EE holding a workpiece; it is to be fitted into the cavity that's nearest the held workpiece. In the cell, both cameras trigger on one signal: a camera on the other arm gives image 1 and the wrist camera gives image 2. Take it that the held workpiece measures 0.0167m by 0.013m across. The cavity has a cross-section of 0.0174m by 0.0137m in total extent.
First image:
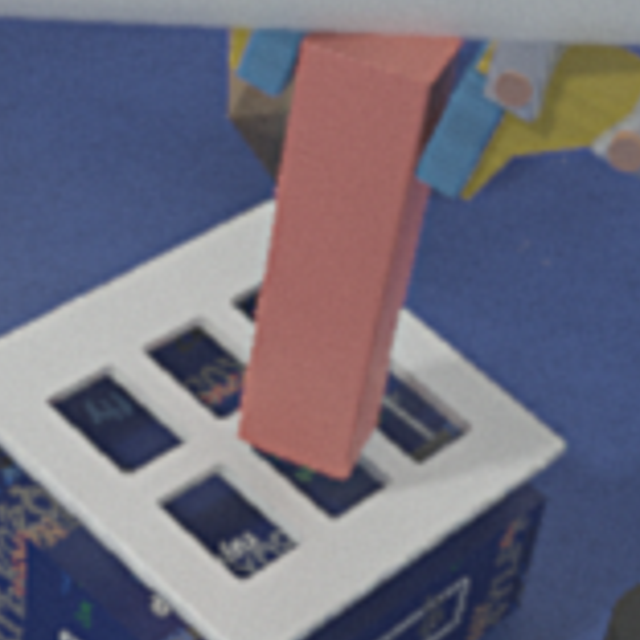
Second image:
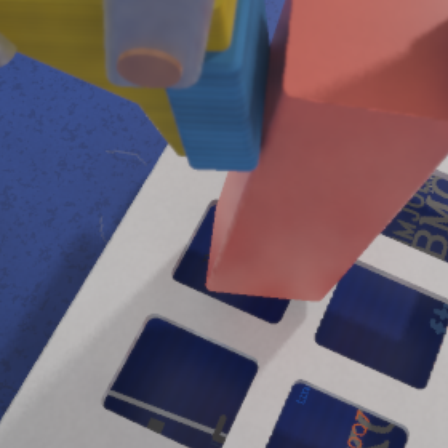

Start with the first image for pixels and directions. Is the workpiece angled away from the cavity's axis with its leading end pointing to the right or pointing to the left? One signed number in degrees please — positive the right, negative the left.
8
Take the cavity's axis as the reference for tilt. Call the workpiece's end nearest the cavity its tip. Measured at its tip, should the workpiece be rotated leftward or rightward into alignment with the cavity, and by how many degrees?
Leftward, 8°
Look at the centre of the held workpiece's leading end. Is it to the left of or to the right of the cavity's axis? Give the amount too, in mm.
left, 4 mm
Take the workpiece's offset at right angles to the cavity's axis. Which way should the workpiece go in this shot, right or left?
It should go right.
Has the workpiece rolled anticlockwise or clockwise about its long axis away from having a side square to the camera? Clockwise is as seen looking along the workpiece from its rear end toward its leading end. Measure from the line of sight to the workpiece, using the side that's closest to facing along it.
clockwise
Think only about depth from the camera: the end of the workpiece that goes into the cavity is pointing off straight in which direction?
Toward the camera
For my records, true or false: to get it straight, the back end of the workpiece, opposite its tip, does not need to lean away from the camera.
True
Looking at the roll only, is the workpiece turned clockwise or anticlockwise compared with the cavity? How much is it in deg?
anticlockwise, 20 degrees
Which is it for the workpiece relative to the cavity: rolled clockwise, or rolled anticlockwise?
anticlockwise
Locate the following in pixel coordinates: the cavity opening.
(320, 463)
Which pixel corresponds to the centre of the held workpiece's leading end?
(305, 433)
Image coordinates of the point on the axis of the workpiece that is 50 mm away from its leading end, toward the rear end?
(364, 135)
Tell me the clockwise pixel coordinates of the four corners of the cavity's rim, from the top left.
(245, 445), (309, 406), (395, 481), (333, 523)
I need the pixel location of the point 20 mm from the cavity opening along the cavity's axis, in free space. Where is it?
(359, 367)
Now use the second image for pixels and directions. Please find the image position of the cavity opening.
(244, 259)
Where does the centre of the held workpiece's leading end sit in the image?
(269, 251)
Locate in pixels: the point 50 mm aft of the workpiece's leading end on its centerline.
(349, 108)
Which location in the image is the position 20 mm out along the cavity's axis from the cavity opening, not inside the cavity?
(243, 208)
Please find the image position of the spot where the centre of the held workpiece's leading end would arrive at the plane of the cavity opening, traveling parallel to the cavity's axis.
(269, 260)
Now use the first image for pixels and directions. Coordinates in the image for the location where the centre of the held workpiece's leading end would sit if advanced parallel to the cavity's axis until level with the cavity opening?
(298, 452)
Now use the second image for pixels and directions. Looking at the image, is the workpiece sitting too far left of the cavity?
No
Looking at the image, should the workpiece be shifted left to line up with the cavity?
Yes
